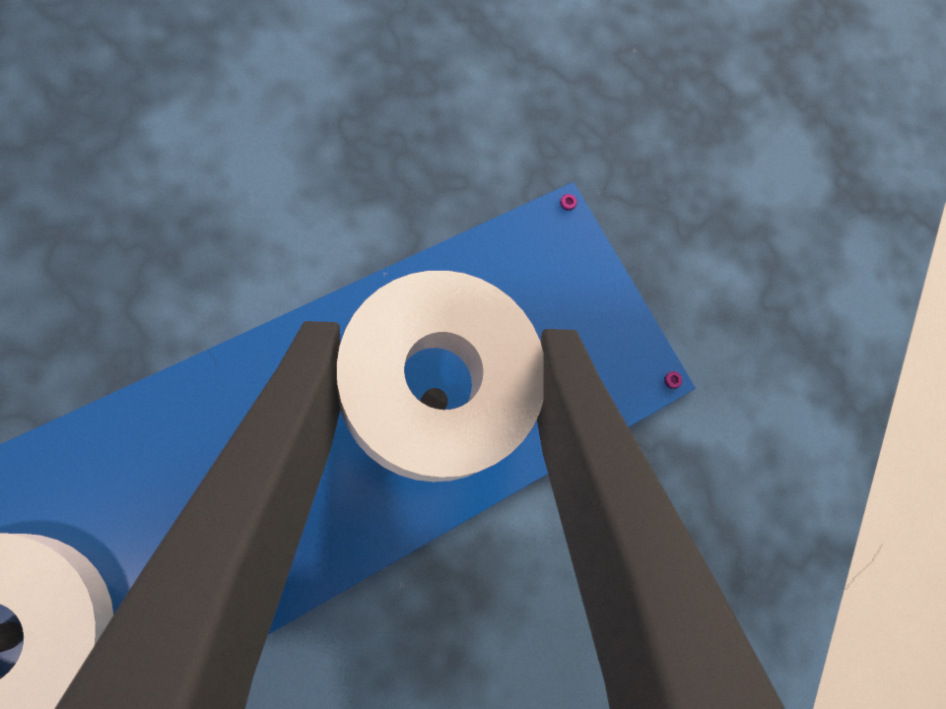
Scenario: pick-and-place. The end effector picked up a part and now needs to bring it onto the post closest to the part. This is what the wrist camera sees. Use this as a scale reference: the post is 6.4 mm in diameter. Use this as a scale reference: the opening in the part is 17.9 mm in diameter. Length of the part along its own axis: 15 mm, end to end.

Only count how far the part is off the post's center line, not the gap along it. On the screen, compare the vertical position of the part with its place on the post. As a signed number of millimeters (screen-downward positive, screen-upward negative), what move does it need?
+4 mm
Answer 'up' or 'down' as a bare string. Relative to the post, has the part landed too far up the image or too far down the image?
up
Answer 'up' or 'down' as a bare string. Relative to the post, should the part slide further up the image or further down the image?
down
